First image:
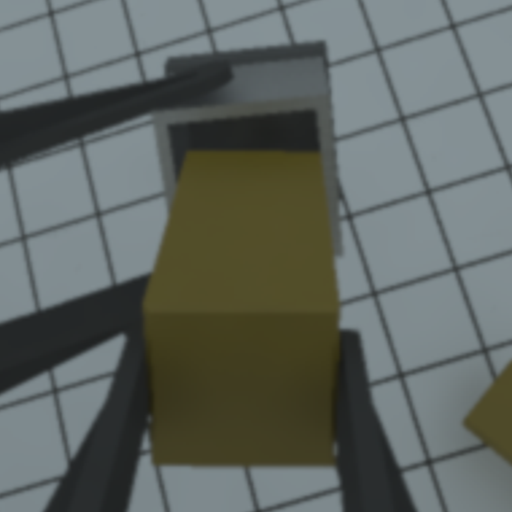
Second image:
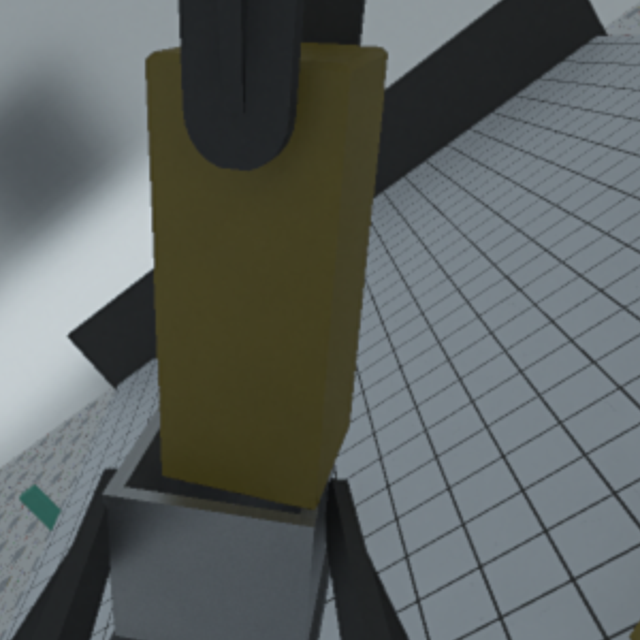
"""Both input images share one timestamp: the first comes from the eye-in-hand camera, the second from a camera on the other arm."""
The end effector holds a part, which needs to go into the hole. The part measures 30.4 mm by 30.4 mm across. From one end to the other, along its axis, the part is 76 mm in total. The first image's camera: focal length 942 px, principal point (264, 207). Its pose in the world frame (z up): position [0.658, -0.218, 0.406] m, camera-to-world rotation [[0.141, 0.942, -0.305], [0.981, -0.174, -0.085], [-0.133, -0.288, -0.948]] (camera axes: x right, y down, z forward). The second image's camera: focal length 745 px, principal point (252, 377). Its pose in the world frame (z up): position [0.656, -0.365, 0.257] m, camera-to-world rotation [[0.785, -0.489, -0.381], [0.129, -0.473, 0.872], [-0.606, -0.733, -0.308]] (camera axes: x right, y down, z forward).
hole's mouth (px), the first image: (250, 186)
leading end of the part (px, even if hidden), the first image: (254, 211)
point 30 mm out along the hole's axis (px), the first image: (246, 238)
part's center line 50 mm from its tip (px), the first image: (247, 313)
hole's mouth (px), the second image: (231, 450)
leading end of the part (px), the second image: (261, 453)
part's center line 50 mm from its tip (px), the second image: (269, 214)
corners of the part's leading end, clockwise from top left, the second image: (220, 407), (344, 431), (310, 510), (169, 477)
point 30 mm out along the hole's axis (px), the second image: (232, 317)
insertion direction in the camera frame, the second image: [-0.02, 0.88, 0.48]
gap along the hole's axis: 0 mm
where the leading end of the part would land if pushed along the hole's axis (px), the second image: (261, 454)
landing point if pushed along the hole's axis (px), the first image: (254, 211)
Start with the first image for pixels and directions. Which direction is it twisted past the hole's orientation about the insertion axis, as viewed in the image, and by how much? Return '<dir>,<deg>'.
clockwise,6
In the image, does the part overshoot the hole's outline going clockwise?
Yes.
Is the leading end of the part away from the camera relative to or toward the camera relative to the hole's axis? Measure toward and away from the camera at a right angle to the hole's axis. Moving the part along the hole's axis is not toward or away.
away
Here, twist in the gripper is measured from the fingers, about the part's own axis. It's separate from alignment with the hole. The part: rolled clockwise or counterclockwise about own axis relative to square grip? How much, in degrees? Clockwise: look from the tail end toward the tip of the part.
counterclockwise, 3°
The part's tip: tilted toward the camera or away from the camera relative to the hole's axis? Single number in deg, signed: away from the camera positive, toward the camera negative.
0
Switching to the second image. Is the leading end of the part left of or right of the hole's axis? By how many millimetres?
right, 6 mm
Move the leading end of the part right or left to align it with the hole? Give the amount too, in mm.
left, 6 mm
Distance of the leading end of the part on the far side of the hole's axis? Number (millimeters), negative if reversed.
-1
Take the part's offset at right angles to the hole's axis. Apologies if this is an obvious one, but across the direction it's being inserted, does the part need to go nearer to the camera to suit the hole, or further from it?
further
